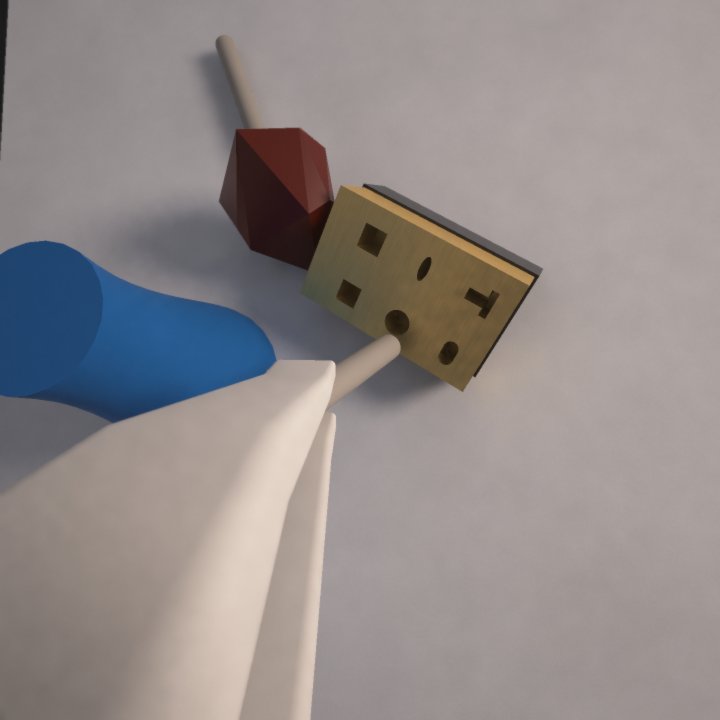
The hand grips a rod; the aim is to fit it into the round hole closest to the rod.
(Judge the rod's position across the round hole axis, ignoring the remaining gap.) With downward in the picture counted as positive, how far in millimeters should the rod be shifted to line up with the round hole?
-8.4 mm
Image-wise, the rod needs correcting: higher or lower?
Higher
